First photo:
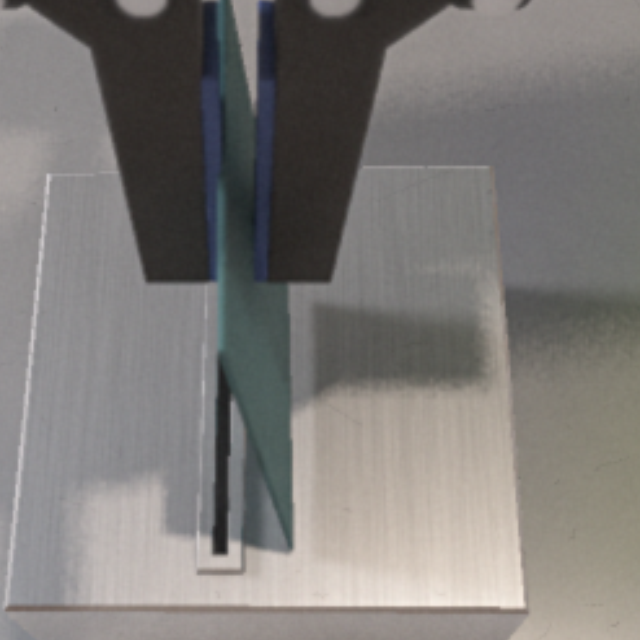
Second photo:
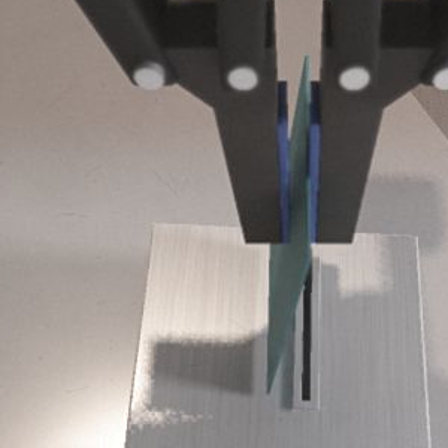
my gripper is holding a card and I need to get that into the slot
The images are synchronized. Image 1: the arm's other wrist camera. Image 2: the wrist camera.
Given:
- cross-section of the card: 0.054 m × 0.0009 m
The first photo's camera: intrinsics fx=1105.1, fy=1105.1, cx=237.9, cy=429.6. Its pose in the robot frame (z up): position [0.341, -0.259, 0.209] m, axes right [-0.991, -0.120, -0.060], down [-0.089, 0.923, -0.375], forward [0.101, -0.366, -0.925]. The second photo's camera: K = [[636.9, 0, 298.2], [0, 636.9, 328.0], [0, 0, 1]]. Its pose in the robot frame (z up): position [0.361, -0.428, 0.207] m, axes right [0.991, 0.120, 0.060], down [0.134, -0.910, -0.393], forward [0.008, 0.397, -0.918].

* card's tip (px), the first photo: [289, 414]
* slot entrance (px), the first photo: [223, 415]
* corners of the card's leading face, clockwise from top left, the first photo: [284, 296], [289, 296], [294, 542], [289, 543]
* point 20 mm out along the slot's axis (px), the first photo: [215, 371]
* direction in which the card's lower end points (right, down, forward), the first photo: [0.14, 0.36, 0.92]
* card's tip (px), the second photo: [269, 317]
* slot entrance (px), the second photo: [307, 320]
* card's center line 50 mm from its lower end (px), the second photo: [287, 238]
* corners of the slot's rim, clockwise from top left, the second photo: [304, 247], [312, 248], [310, 400], [301, 400]
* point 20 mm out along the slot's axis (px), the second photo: [311, 294]
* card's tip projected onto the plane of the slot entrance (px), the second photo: [269, 318]
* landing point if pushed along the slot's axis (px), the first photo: [289, 415]
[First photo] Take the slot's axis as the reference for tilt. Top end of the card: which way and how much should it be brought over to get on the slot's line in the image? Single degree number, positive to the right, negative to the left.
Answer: 4°
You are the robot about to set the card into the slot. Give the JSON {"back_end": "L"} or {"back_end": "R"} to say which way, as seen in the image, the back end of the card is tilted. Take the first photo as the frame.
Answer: {"back_end": "L"}
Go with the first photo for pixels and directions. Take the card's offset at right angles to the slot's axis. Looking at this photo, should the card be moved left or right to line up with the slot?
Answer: It should be moved left.
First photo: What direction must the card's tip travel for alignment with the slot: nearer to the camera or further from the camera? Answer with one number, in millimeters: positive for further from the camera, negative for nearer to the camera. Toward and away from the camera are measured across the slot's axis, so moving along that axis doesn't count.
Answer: 1.6
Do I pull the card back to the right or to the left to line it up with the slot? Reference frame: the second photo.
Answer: right
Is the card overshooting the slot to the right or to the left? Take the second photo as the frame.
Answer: left
